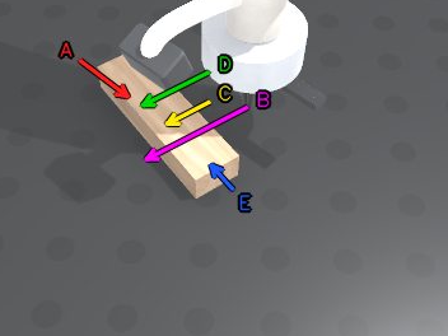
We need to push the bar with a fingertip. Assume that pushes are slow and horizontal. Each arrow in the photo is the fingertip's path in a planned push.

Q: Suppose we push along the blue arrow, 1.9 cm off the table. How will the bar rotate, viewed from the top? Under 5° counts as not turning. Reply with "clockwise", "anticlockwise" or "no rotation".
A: no rotation
